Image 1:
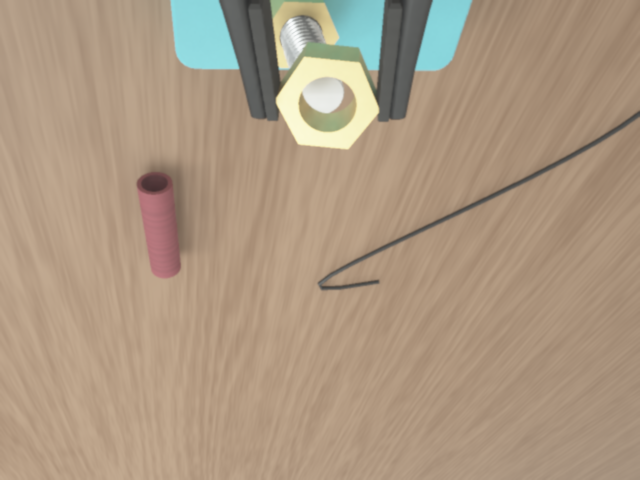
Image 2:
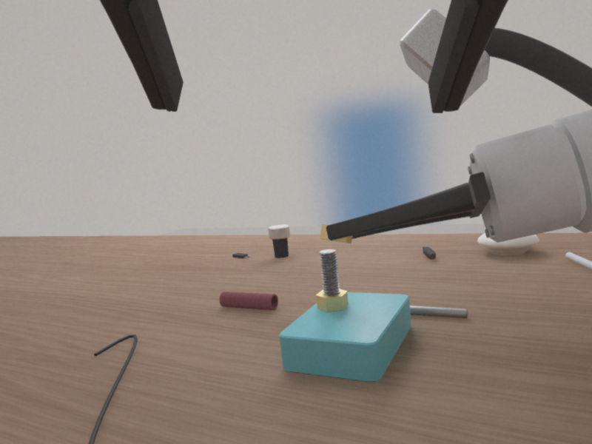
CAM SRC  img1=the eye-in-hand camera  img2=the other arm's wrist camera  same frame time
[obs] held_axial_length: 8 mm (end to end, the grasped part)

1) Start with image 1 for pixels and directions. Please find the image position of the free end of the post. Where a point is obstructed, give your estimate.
(321, 95)
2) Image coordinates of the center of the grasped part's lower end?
(329, 87)
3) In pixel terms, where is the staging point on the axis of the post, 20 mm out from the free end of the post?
(343, 158)
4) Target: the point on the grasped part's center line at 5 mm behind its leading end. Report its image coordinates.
(328, 97)
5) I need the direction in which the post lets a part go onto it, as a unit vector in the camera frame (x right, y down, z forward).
[-0.19, -0.74, 0.65]
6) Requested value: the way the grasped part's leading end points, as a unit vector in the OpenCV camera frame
[0.05, -0.61, 0.79]
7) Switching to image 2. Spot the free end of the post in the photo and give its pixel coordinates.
(327, 251)
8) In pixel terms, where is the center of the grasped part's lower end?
(335, 241)
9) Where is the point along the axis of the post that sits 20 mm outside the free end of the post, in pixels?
(324, 216)
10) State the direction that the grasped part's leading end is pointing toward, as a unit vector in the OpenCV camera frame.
[-0.15, 0.99, -0.02]
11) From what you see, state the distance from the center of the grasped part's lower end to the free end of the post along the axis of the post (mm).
5.6 mm
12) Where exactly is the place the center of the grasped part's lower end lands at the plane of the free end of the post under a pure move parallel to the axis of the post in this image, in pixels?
(336, 250)
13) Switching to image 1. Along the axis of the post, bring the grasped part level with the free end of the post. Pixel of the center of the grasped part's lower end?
(323, 71)
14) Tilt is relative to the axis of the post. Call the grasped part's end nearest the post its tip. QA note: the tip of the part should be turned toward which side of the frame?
Left
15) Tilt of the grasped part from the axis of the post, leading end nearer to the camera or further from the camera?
further
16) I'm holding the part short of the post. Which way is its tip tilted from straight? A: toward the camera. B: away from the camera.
B
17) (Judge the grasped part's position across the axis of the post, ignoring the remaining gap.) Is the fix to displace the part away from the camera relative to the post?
Yes
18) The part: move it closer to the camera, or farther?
Farther
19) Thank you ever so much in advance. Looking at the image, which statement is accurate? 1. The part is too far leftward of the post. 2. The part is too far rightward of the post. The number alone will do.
2
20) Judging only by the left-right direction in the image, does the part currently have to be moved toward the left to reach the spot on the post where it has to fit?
Yes
